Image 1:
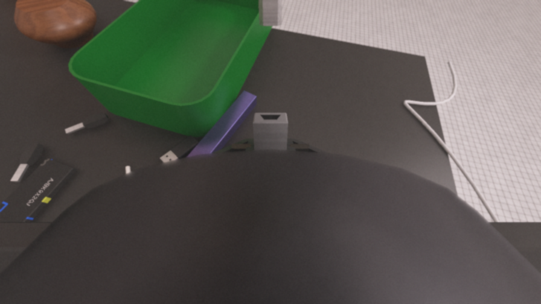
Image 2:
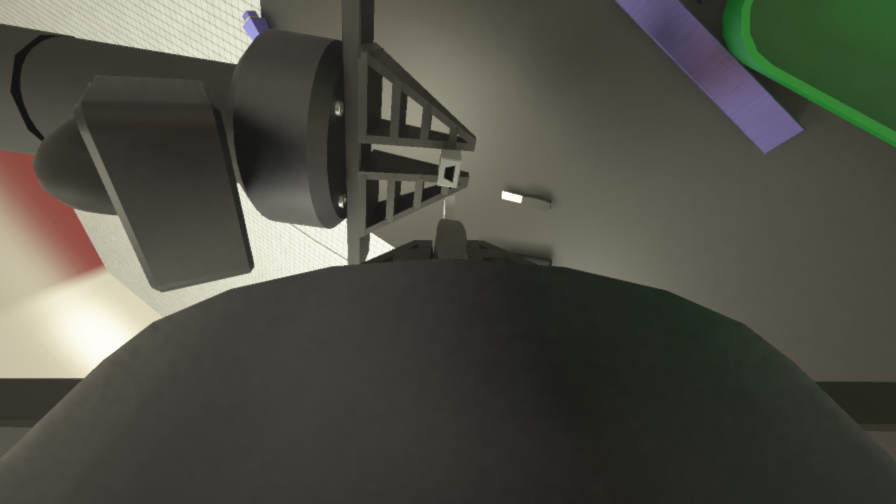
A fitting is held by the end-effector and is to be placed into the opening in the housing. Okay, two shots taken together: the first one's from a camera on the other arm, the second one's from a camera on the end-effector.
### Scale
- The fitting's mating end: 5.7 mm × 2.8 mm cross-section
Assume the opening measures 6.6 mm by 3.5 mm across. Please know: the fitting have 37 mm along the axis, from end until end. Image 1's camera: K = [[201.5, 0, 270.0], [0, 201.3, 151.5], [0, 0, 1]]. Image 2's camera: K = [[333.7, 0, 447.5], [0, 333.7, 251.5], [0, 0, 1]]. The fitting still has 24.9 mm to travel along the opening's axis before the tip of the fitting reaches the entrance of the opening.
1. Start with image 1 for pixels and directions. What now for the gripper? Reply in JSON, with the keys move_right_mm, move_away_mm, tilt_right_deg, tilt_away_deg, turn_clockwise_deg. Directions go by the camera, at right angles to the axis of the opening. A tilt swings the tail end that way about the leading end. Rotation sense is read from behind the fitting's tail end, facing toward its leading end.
{"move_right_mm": 0.0, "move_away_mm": 0.2, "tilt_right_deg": 0, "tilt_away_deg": 0, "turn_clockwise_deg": 0}
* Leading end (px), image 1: (270, 25)
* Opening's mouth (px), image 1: (270, 117)
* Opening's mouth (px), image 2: (449, 173)
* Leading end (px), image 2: (448, 202)
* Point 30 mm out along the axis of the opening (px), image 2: (449, 210)
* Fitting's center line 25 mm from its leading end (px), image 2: (448, 247)
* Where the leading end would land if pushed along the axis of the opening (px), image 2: (448, 173)
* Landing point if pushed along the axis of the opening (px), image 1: (270, 117)
